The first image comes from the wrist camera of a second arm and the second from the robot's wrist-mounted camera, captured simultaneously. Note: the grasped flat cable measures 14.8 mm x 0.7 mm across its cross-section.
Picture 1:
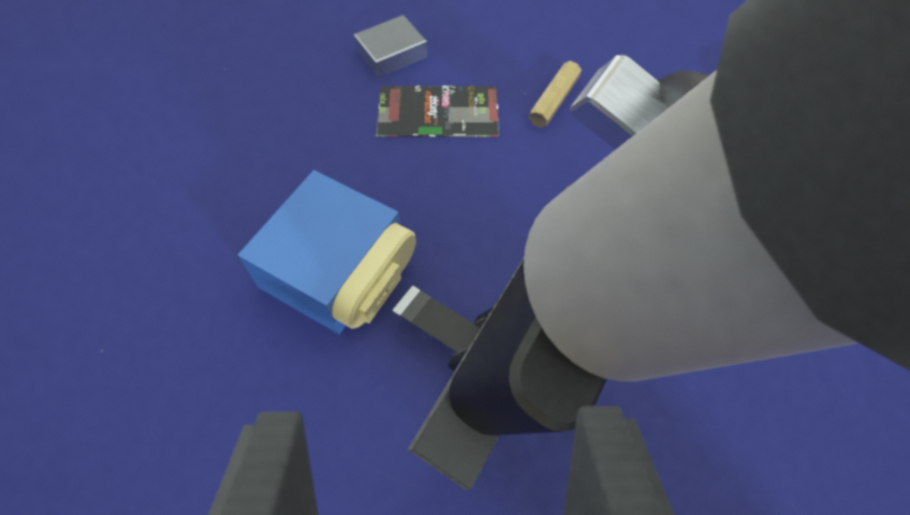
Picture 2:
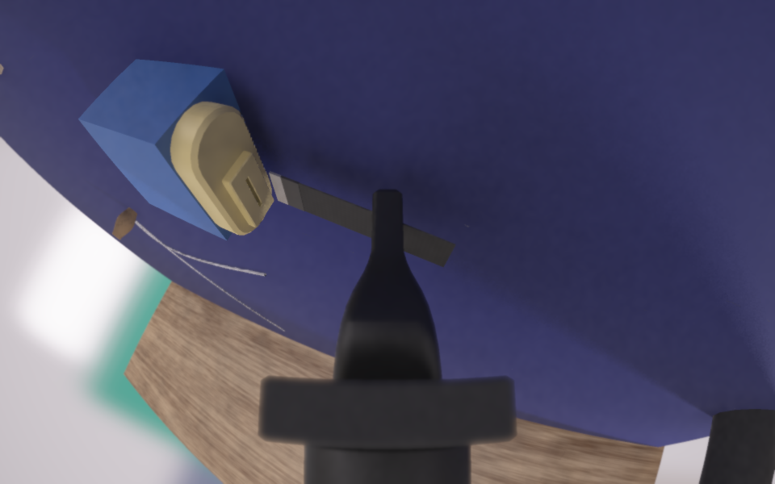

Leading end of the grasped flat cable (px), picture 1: [402, 298]
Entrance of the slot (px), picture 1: [384, 294]
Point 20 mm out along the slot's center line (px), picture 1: [422, 315]
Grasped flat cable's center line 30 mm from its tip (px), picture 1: [458, 333]
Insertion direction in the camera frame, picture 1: [-0.86, -0.44, 0.25]
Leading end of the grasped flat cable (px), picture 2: [274, 186]
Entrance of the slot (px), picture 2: [254, 193]
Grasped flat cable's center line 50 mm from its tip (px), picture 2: [428, 248]
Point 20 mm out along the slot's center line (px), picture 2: [307, 212]
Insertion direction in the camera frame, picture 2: [-0.92, -0.34, 0.17]
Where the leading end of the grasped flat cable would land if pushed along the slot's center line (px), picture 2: [255, 180]
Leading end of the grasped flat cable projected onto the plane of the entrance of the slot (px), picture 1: [389, 290]
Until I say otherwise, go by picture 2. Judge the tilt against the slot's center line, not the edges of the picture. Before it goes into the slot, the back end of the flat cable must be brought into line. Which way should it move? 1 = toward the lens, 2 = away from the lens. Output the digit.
1
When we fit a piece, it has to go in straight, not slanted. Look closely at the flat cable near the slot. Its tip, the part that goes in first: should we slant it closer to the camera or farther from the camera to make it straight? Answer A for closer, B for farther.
B
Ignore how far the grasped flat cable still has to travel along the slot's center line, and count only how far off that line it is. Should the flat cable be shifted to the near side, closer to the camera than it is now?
No
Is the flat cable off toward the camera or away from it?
toward
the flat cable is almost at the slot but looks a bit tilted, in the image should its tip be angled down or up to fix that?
its tip should be angled down.
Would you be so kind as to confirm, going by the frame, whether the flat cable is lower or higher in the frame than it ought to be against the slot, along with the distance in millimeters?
Higher, 3.9 mm
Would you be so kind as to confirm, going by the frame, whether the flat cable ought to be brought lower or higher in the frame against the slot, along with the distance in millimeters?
Lower, 3.9 mm
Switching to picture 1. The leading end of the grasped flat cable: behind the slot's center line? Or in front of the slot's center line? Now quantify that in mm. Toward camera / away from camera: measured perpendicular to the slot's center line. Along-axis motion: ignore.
Behind, 3.7 mm
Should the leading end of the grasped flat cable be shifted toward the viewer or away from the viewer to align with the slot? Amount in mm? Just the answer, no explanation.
Toward, 3.7 mm
